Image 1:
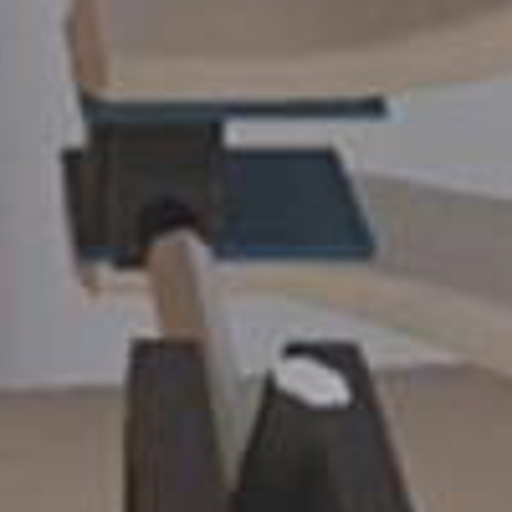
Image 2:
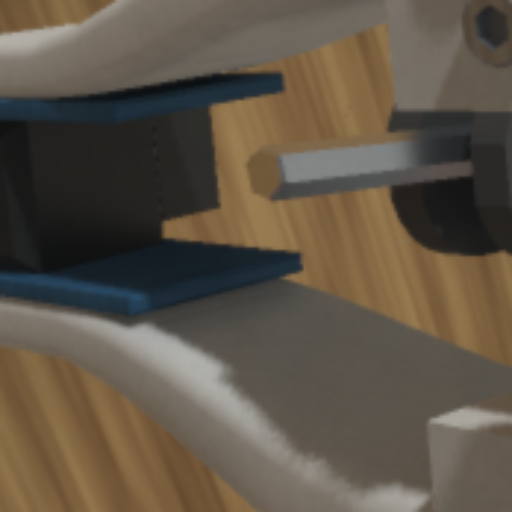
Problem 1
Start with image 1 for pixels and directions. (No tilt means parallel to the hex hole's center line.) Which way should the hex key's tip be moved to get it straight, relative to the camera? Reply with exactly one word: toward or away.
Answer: toward
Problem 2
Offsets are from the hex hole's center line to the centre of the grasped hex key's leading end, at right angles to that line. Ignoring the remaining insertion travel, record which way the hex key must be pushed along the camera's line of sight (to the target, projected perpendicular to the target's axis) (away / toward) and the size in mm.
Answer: Away, 3.6 mm
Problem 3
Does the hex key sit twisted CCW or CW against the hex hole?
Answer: It sits twisted 13° CW.
